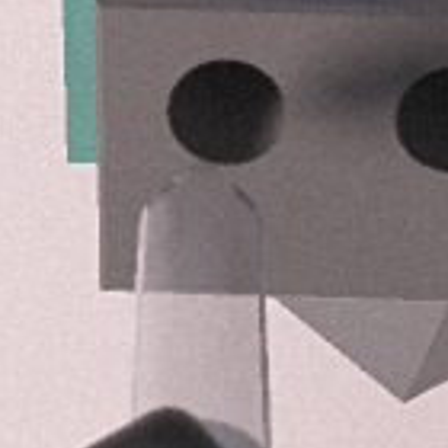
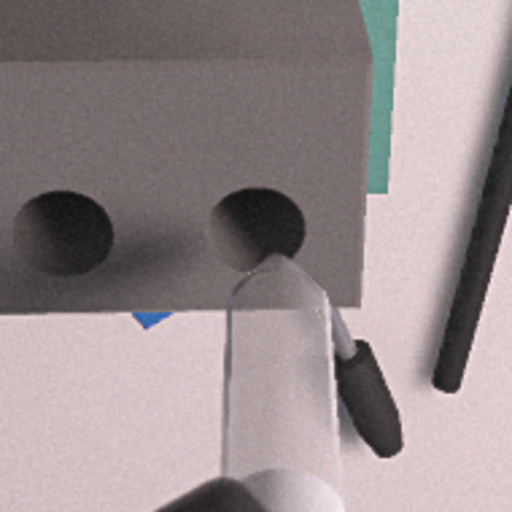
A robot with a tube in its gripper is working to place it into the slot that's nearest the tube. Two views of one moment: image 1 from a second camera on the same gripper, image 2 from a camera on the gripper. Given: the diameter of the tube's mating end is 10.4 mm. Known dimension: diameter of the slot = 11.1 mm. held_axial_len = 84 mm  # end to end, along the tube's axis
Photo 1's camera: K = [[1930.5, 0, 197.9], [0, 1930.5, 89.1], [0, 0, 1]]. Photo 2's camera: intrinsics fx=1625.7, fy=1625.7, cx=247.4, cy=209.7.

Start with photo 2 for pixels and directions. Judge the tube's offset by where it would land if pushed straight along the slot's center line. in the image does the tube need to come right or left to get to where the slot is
left
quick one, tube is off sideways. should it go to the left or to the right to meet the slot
to the left
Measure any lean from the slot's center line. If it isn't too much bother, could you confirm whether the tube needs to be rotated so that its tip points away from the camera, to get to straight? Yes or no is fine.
No
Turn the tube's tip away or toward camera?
toward
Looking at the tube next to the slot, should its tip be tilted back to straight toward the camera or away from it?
Its tip should be tilted back toward the camera.
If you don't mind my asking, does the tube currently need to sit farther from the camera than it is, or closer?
farther
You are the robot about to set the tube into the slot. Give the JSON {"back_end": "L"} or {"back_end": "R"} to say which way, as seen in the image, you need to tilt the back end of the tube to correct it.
{"back_end": "R"}
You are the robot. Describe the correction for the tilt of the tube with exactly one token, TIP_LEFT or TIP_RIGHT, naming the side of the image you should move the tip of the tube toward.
TIP_LEFT
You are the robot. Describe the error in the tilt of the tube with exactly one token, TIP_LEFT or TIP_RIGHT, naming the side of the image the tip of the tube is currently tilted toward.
TIP_RIGHT
